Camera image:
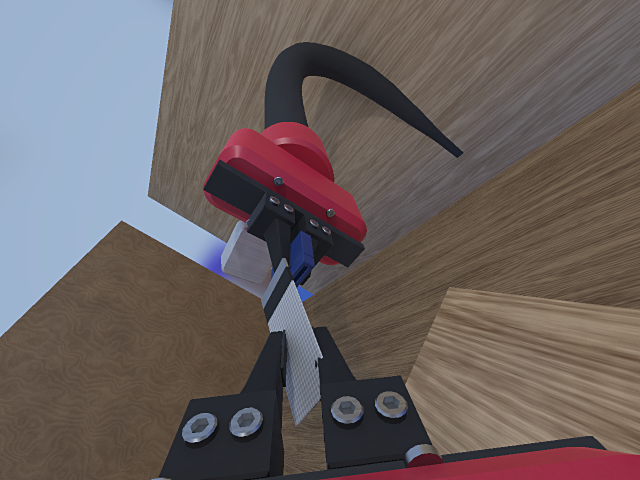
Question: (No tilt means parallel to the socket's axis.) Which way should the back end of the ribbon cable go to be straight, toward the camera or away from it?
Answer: Toward the camera, by 9.8°.
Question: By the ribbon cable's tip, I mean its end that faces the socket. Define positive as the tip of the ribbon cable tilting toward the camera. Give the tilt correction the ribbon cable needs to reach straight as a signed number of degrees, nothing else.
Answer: -9.8
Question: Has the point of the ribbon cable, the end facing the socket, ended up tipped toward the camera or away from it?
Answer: Toward the camera
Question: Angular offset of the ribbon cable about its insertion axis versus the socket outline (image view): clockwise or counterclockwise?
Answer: counterclockwise
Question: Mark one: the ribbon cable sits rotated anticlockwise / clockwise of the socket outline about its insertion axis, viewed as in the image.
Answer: anticlockwise
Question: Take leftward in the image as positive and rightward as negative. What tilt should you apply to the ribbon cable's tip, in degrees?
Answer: -15.7°
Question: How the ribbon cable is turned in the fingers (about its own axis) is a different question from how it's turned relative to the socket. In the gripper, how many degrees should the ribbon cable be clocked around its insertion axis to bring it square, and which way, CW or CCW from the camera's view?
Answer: 28.8° CCW
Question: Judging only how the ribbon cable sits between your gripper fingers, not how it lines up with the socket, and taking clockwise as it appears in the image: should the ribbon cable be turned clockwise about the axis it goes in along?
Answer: No
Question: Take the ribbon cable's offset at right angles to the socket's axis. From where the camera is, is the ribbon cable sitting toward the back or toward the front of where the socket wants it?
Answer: front
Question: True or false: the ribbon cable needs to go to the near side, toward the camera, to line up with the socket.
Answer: False
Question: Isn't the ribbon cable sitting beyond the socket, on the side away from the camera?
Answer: No
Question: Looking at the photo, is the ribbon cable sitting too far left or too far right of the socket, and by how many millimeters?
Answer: Too far left, 7.0 mm
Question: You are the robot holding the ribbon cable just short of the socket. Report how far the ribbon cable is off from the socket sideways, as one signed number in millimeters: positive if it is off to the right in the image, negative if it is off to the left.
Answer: -7.0 mm
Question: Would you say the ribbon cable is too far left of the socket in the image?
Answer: Yes
